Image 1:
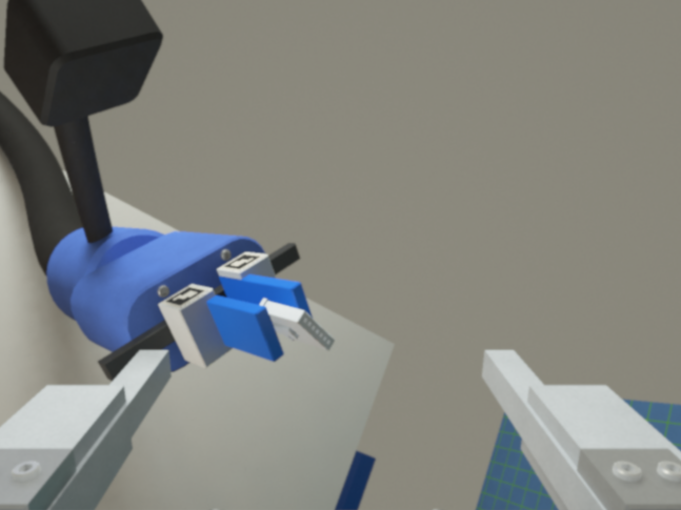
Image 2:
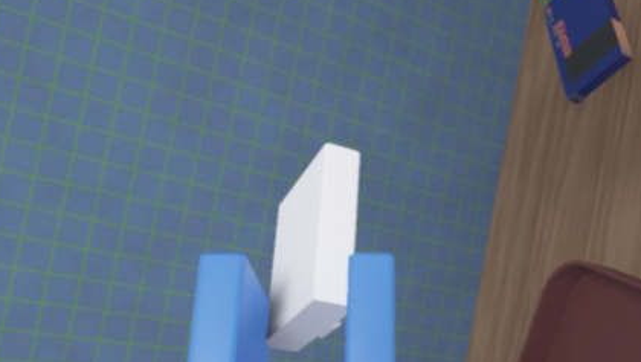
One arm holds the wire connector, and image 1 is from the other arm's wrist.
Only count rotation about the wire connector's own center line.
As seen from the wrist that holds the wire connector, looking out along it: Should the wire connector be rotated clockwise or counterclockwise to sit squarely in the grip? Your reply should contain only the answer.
Counterclockwise
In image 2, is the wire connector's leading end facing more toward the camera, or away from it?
Away
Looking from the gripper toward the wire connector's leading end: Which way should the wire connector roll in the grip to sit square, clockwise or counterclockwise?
Counterclockwise
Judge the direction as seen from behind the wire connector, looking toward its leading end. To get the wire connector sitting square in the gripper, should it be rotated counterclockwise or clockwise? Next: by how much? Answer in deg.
26° counterclockwise
